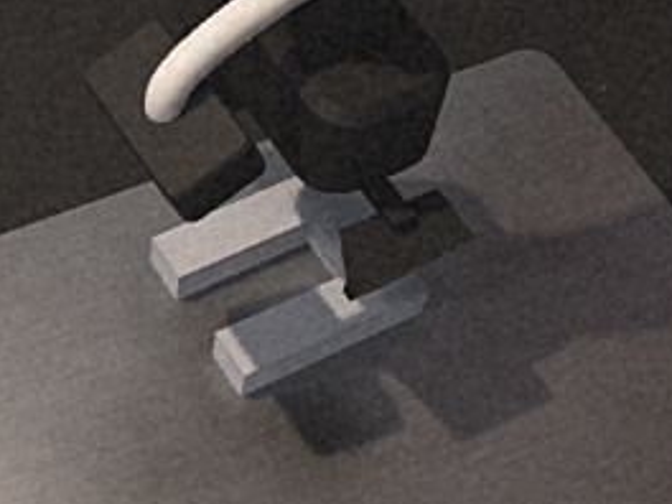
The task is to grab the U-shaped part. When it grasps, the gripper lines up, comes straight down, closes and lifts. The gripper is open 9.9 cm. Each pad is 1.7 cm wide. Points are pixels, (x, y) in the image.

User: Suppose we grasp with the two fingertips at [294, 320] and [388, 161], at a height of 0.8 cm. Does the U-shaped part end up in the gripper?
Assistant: No.
